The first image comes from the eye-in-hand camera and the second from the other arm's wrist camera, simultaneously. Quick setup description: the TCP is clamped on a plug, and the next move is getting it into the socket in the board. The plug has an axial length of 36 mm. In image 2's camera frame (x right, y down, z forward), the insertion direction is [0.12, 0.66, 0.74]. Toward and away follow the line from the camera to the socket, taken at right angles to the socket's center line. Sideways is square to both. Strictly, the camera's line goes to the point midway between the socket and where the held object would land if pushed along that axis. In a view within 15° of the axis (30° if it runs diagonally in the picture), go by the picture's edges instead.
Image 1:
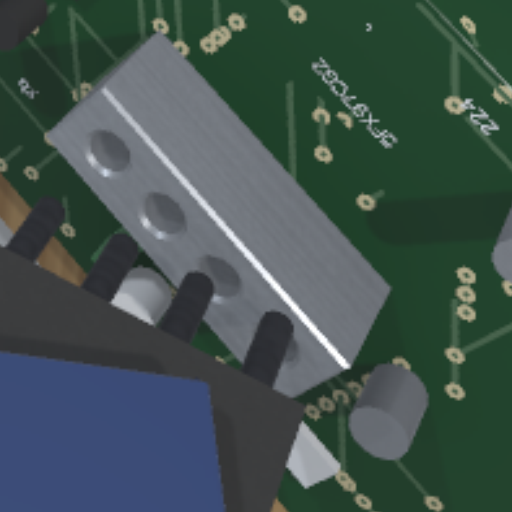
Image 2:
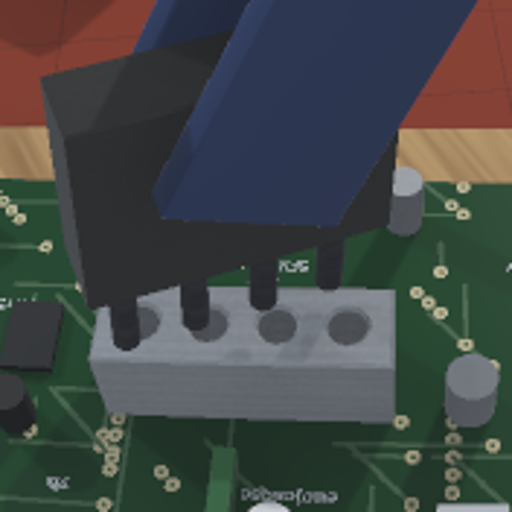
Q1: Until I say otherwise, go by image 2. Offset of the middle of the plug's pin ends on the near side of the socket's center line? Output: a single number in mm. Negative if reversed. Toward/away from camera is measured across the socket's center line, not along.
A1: 0.4
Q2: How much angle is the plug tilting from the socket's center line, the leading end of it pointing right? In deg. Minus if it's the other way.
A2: -6
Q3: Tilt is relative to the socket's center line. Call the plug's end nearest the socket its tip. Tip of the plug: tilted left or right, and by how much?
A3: Left by 6°
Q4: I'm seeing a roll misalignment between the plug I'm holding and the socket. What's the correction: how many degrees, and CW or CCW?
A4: 26° CW
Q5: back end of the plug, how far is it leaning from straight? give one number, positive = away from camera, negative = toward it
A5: +4°
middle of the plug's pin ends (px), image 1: (161, 265)
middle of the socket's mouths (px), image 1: (189, 248)
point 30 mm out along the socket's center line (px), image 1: (31, 461)
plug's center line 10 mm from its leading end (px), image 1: (124, 333)
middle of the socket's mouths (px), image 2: (242, 323)
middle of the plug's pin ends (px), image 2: (229, 310)
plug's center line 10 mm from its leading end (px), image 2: (228, 250)
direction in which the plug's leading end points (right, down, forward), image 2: [0.02, 0.72, 0.69]
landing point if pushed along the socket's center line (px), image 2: (233, 328)
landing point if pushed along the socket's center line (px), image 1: (178, 243)
